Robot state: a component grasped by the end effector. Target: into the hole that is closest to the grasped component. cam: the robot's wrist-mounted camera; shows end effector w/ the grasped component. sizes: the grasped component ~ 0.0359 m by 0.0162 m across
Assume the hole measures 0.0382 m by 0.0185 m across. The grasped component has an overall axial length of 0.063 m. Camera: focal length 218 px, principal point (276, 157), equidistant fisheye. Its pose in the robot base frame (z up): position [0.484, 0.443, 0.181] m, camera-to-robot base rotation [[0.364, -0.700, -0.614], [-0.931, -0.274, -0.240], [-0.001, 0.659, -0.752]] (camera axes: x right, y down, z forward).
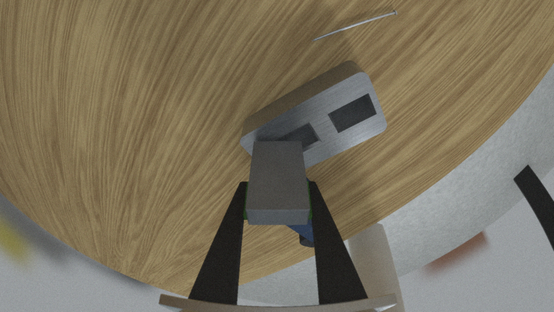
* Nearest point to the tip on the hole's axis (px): (292, 146)
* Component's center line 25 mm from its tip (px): (277, 171)

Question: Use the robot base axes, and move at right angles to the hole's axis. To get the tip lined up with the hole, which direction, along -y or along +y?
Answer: -y
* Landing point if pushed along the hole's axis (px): (277, 146)
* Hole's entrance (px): (292, 144)

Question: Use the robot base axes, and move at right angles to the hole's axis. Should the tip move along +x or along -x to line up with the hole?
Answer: +x
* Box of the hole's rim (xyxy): [265, 125, 319, 162]
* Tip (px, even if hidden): (277, 148)
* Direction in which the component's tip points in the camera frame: [0.00, -0.66, 0.75]

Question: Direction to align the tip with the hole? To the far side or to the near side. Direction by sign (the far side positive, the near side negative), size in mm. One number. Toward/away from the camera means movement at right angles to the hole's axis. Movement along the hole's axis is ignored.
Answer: -1.3

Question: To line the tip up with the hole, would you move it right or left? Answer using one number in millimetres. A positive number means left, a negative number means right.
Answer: -11.7

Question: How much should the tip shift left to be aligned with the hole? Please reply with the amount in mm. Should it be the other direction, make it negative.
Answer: -11.7
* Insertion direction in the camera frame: [0.00, -0.66, 0.75]

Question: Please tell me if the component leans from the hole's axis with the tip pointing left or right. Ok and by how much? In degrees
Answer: 0°

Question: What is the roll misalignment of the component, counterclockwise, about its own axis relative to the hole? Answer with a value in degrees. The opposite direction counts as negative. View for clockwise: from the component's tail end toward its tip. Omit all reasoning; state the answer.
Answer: -33

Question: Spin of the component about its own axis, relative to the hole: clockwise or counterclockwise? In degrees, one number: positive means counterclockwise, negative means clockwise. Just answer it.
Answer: -33

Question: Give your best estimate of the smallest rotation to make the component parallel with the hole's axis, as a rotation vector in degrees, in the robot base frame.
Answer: [0, 0, 0]
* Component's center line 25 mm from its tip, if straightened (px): (277, 171)

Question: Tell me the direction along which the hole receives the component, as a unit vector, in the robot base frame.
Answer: [0.00, 0.00, -1.00]
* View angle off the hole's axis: 38°

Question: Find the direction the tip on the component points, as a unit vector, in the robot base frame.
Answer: [0.00, 0.00, -1.00]
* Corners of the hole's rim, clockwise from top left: (265, 147), (307, 125), (319, 141), (278, 162)
